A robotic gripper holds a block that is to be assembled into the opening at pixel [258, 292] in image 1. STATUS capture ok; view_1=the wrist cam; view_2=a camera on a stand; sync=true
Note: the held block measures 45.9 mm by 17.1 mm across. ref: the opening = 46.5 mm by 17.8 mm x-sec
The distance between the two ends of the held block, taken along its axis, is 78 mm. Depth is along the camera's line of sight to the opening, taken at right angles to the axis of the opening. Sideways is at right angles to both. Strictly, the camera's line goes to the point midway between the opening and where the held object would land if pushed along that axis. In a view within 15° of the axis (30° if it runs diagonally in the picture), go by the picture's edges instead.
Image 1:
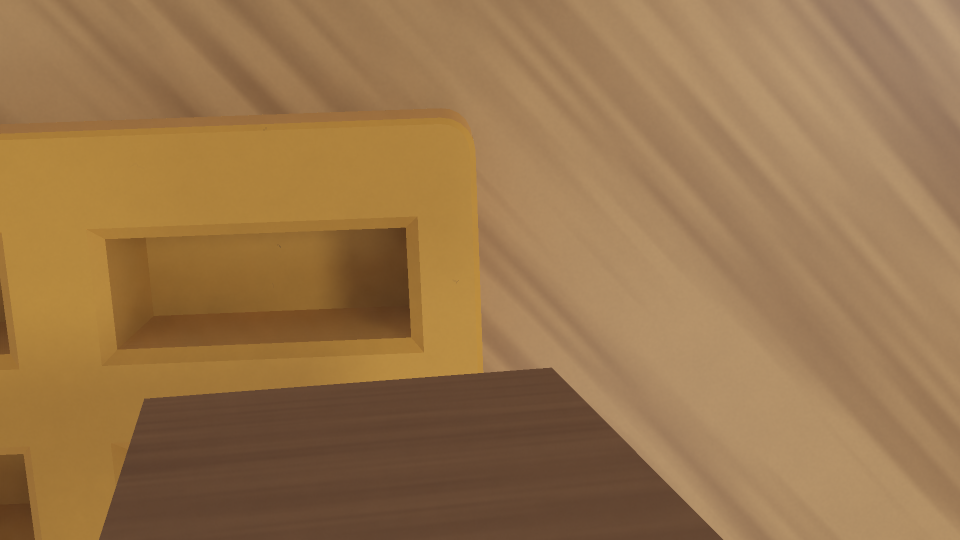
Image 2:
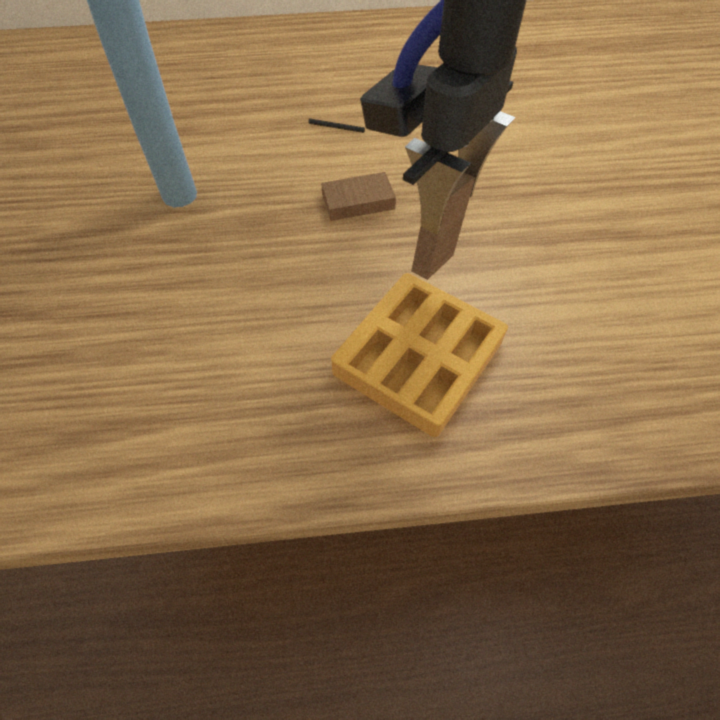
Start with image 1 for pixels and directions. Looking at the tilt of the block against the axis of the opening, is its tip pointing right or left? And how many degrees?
left, 9°

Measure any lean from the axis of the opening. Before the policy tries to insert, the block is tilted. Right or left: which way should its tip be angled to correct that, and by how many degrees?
Right, 9 degrees

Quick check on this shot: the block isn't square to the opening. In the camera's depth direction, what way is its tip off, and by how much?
Away from the camera, 6°

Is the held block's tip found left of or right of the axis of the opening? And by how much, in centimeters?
right, 2.08 cm

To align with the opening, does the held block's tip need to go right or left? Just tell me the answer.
left

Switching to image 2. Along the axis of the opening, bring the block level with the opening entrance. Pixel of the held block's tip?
[427, 296]

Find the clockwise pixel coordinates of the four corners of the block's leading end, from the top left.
[411, 271], [437, 248], [452, 256], [427, 279]

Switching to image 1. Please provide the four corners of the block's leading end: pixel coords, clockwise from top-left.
[151, 402], [544, 372], [545, 497], [162, 536]

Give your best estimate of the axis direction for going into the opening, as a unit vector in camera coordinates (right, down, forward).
[-0.03, -0.21, 0.98]

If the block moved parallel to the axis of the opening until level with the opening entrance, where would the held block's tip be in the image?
[382, 342]

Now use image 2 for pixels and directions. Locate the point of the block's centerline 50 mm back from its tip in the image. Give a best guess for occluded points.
[444, 215]

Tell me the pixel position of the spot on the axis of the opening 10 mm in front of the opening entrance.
[409, 298]

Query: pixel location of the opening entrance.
[408, 304]

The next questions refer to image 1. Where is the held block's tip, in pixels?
[358, 452]

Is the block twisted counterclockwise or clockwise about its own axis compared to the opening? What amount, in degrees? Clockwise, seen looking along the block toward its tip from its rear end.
clockwise, 1°

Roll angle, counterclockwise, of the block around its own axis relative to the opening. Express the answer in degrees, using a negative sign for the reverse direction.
-1

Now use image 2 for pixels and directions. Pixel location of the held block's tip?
[432, 263]

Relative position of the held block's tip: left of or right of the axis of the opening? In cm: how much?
right, 1.62 cm

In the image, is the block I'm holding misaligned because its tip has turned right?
No
